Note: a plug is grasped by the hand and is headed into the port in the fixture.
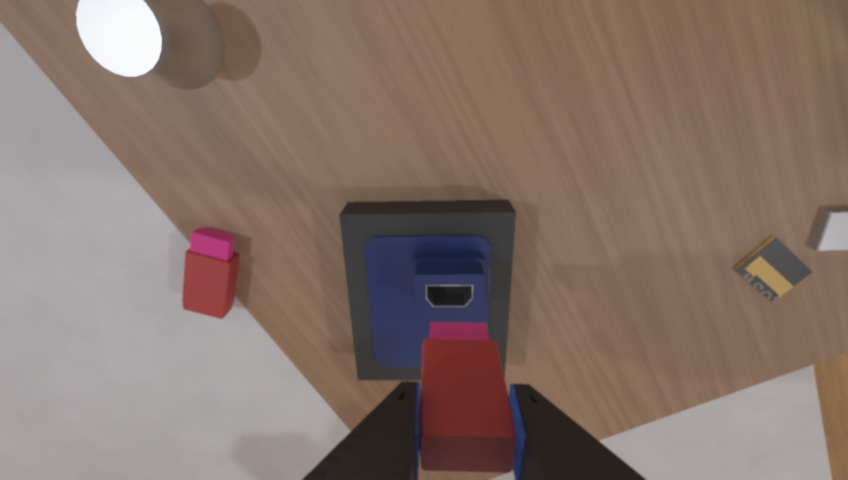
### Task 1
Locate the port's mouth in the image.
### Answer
[449, 296]
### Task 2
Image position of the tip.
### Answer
[457, 333]
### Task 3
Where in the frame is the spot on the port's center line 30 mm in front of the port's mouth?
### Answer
[451, 338]
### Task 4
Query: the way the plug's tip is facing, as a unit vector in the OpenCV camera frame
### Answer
[0.03, -0.38, 0.92]
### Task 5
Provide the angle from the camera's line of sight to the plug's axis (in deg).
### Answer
36.3
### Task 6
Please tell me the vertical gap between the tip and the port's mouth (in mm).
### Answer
36.4
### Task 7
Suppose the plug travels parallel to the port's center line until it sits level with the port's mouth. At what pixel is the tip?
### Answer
[453, 282]
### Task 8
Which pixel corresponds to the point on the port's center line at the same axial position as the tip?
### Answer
[452, 349]
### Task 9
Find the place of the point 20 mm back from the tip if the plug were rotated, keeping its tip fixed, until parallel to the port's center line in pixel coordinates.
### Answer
[460, 374]
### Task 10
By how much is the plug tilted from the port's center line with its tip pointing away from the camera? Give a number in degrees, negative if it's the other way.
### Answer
0.0
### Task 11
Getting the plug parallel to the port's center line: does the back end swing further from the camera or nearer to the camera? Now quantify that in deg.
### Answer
0.0°
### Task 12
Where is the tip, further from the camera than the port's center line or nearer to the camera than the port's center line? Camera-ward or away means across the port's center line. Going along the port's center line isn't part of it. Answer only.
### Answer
nearer
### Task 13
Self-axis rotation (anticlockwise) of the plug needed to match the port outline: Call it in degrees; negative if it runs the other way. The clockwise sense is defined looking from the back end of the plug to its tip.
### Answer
+1.5
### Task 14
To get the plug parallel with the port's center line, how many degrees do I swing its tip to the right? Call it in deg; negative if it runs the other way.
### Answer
0.0
